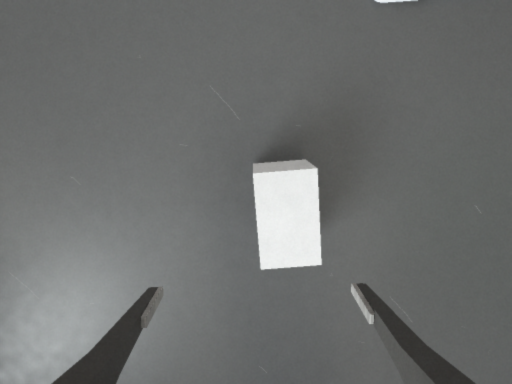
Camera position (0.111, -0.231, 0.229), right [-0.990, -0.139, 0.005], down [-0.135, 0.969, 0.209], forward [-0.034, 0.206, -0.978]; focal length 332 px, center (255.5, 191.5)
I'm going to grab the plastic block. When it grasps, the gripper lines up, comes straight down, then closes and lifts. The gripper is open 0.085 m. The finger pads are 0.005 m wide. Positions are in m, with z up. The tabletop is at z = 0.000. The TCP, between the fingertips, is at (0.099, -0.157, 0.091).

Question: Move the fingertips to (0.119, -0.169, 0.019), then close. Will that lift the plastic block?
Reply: No.
